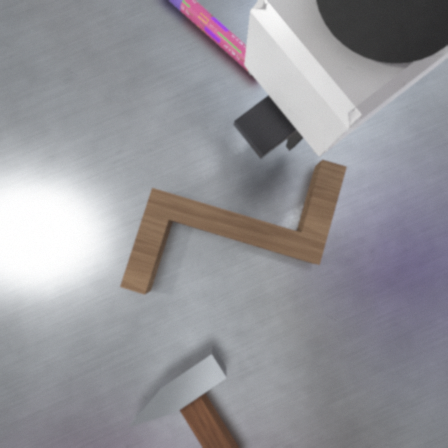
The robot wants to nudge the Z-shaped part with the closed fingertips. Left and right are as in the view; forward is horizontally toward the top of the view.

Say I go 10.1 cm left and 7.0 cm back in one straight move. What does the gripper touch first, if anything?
The Z-shaped part
